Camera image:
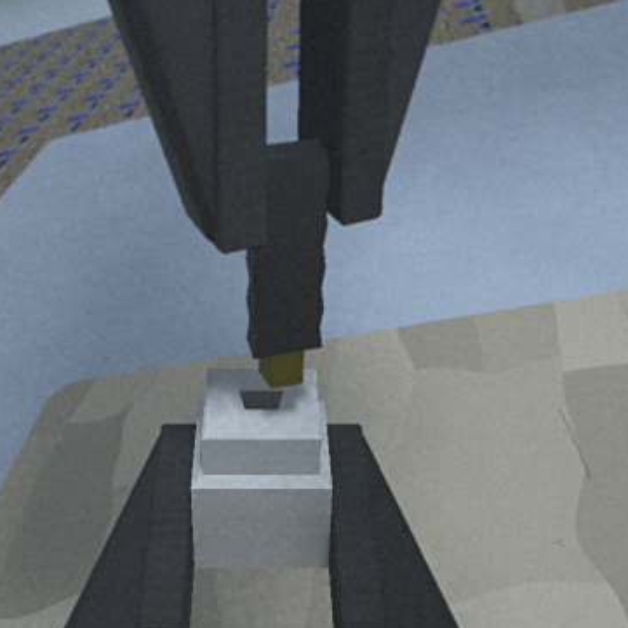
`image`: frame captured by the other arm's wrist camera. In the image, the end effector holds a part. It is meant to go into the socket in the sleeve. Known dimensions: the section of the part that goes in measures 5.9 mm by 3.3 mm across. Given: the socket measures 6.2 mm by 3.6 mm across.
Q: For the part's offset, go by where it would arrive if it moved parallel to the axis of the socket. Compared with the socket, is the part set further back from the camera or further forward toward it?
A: Further forward
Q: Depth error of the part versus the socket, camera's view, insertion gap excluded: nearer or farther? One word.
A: nearer
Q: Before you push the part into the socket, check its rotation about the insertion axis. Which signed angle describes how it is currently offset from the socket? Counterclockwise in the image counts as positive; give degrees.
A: +13.4°
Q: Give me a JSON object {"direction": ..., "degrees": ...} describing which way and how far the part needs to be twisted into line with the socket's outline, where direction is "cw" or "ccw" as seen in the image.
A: {"direction": "cw", "degrees": 13.4}
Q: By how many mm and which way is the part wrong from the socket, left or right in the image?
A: 3 mm right
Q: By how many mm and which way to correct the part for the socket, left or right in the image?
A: 3 mm left
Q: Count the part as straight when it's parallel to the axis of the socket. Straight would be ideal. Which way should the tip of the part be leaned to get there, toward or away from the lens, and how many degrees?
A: Toward the lens, 2.0°
